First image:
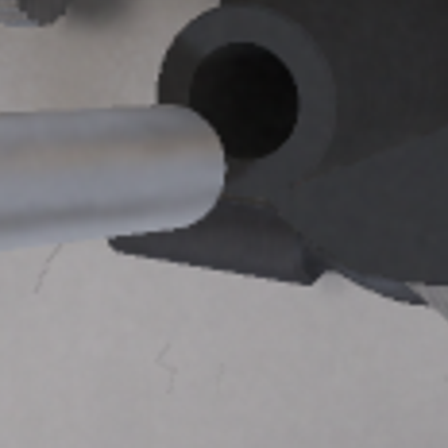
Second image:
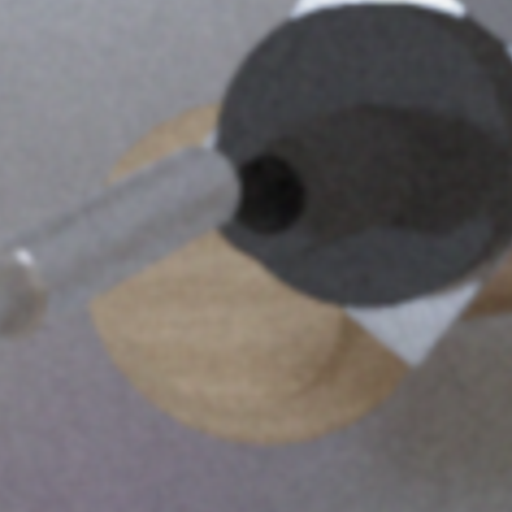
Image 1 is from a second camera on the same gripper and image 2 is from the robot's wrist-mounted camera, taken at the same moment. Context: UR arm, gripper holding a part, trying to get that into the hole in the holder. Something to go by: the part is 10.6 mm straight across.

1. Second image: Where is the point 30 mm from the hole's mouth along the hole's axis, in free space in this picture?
[172, 224]

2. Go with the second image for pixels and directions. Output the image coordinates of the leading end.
[201, 186]

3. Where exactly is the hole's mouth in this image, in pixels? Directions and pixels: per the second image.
[266, 195]

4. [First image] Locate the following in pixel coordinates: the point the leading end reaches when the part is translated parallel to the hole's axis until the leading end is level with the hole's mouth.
[256, 136]

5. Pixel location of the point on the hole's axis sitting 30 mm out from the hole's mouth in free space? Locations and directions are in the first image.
[97, 147]

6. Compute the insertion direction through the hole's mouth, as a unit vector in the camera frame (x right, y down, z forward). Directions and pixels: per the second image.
[0.48, -0.14, 0.87]

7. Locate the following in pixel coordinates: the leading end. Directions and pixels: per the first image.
[173, 166]

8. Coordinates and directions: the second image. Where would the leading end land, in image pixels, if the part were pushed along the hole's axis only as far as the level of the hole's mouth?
[257, 170]

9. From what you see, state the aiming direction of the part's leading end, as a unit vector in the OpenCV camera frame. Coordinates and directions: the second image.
[0.47, -0.25, 0.84]

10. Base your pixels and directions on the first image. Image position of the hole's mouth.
[243, 100]

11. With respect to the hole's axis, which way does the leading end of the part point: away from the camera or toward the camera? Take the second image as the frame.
toward

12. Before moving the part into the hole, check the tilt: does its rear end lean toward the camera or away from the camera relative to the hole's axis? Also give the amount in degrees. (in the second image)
away, 2 degrees
